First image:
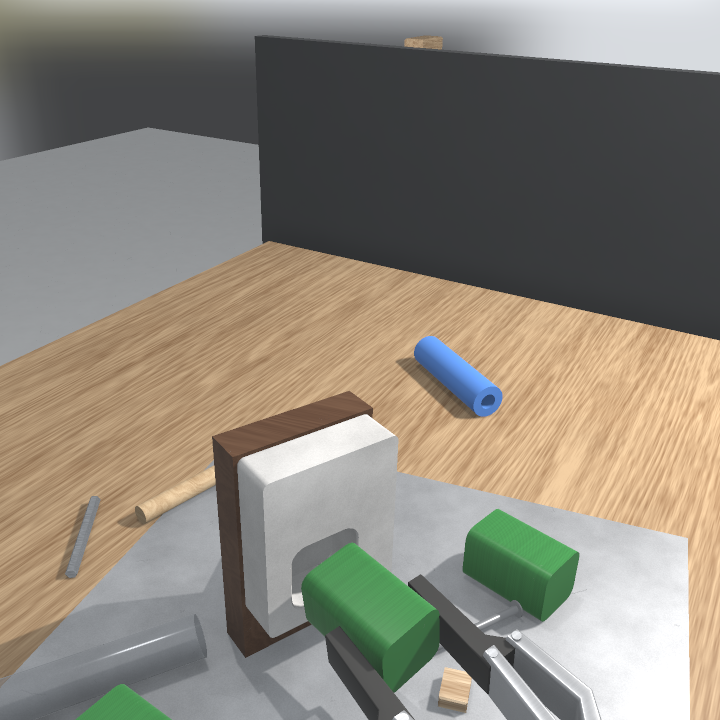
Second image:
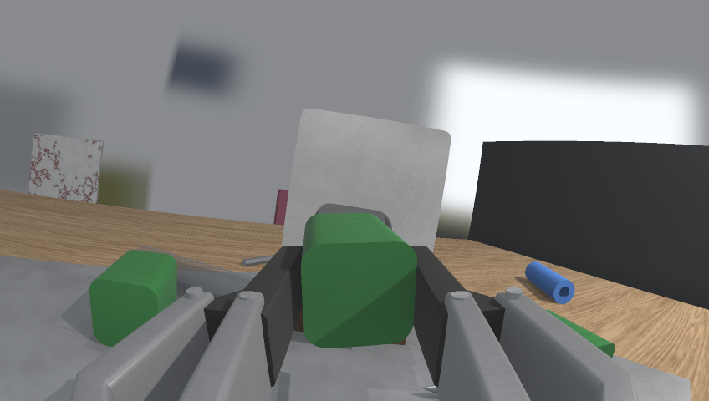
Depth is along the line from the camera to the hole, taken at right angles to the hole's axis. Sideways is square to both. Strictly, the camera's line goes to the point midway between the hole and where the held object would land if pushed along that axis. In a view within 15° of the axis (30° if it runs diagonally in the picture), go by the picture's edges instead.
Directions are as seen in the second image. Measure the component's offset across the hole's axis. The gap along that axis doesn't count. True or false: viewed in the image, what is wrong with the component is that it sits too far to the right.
False
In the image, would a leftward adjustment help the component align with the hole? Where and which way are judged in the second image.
No
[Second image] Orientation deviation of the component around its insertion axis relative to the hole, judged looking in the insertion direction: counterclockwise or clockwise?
counterclockwise
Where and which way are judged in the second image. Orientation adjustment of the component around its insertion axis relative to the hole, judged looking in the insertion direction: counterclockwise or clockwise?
clockwise
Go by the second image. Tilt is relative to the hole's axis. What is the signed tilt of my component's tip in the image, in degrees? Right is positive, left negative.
-6.4°
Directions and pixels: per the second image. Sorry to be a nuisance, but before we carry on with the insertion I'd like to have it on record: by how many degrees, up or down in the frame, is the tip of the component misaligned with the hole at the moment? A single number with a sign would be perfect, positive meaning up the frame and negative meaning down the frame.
+3.5°
